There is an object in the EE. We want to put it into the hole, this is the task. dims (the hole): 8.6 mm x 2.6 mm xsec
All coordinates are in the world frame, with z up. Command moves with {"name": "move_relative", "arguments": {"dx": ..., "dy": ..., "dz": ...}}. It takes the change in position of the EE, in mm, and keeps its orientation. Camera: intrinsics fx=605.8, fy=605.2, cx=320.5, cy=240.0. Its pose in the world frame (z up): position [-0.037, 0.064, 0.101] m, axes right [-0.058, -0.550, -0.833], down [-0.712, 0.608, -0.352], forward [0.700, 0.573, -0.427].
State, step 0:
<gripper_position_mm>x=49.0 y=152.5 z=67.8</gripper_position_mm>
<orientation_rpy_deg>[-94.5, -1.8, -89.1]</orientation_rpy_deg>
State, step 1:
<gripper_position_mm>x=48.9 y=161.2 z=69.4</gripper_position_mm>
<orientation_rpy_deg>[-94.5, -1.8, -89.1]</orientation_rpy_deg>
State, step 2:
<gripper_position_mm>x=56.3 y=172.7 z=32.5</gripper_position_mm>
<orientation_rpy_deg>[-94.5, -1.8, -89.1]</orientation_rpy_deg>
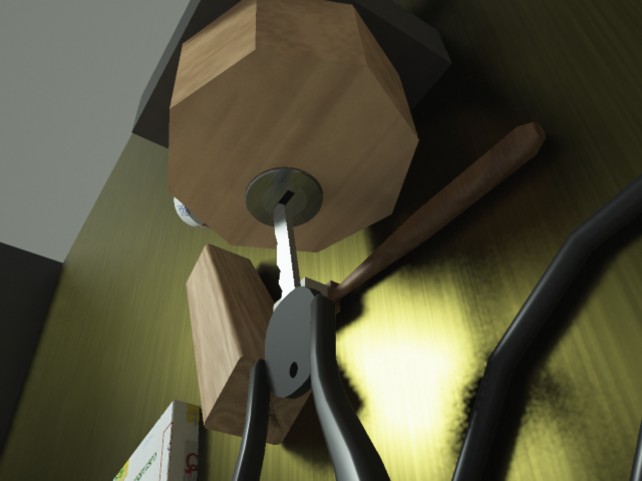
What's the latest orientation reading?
[-94.5, -1.8, -89.1]
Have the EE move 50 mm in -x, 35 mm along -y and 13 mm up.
{"name": "move_relative", "arguments": {"dx": -50.0, "dy": -35.0, "dz": 13.0}}
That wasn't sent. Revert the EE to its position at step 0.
{"name": "move_relative", "arguments": {"dx": -7.3, "dy": -20.2, "dz": 35.3}}
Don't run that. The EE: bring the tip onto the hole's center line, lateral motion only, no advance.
{"name": "move_relative", "arguments": {"dx": 0.0, "dy": 0.3, "dz": -2.0}}
